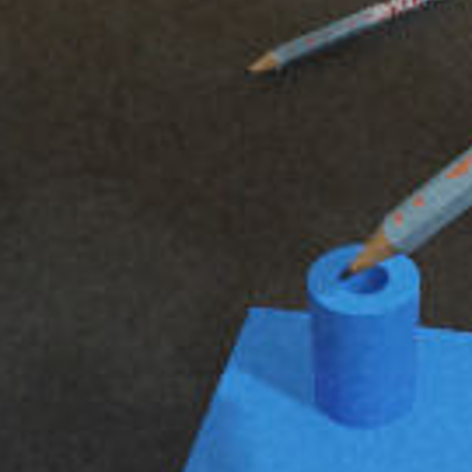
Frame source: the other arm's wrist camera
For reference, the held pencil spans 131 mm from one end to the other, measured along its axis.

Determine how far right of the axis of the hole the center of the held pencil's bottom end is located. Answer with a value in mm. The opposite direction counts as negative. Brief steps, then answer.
Leading end at (341, 279), hole at (363, 278)
Gap along the axis ≈ 9.8 mm
Pushed straight in, it lands at (342, 316)
Its miss has a component of 22.1 px left
Scale that way ≈ 4.73 px/mm
Offset = 22.1 / 4.73 = 4.7 mm
So: -4.7
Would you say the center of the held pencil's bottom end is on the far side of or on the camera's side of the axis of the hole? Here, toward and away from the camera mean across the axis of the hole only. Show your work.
Leading end at (341, 279), hole at (363, 278)
Gap along the axis ≈ 9.8 mm
Pushed straight in, it lands at (342, 316)
Its miss has a component of 37.8 px towards the camera
Scale that way ≈ 3.06 px/mm
Offset = 37.8 / 3.06 = 12.4 mm
So: camera's side
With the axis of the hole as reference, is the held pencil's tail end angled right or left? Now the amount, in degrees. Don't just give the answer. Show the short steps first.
Leading end at (341, 279)
30 mm back along its center line: (451, 191)
If it were straight, that would be at (337, 151)
The difference has a component of 114.6 px right
At about 5.48 px/mm, that's 114.6 / 5.48 = 20.9 mm
Its tail end leans asin(20.9 / 30) = 44° that way, so its leading end points left
So: right, 44°
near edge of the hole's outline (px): (364, 295)
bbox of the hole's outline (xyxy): [337, 262, 389, 295]
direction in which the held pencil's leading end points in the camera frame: [-0.70, 0.51, 0.50]
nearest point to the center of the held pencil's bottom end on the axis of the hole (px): (363, 241)
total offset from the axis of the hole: 13.2 mm
